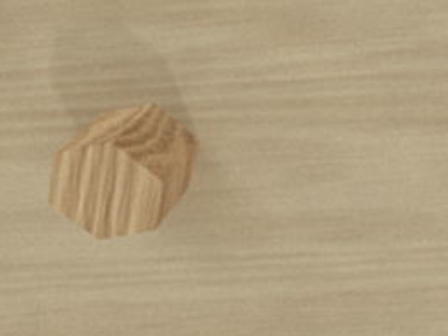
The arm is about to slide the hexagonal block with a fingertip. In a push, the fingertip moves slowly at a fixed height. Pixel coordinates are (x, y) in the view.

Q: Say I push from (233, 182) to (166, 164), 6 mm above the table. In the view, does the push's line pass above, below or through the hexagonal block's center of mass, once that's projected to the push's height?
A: Through it

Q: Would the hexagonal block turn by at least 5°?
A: No.
